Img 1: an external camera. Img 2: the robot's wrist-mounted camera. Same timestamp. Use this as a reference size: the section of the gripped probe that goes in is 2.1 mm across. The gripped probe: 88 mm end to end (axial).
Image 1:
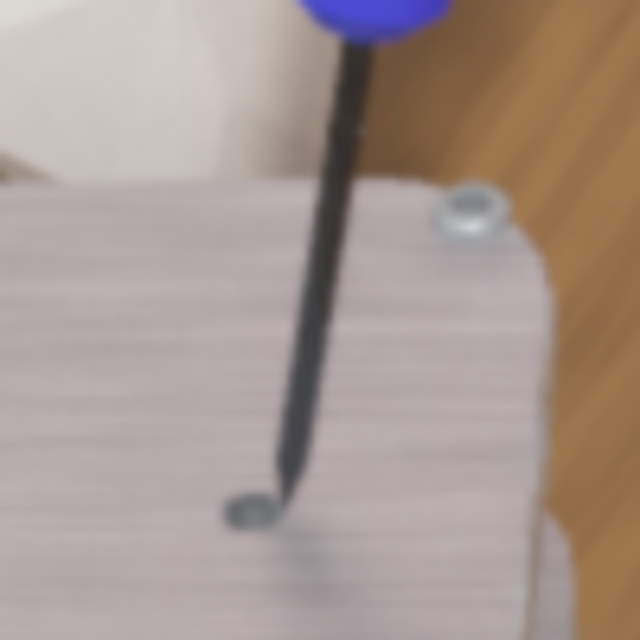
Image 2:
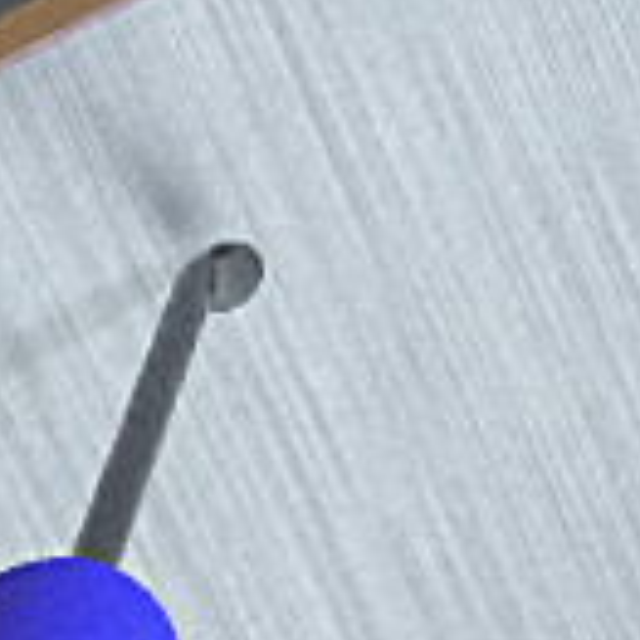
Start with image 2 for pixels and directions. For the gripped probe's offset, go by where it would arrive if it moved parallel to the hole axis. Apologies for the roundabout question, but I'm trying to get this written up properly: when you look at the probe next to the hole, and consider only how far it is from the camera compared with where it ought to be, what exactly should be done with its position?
Move it farther from the camera
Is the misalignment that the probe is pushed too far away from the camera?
No
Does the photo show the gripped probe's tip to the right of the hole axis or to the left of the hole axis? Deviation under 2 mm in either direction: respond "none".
none
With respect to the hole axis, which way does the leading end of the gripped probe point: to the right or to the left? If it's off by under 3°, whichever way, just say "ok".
Right
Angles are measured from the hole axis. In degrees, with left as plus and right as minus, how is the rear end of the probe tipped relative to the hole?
+14.7°
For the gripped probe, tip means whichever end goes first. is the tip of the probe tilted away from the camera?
yes
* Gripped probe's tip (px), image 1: (284, 507)
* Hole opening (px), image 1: (252, 512)
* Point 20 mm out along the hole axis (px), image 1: (225, 239)
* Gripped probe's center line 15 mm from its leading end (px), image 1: (320, 279)
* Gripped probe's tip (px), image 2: (207, 252)
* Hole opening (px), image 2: (224, 277)
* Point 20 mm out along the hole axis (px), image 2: (279, 531)
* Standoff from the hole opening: 0 mm
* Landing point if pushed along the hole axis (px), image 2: (206, 250)
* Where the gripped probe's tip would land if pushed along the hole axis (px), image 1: (284, 509)
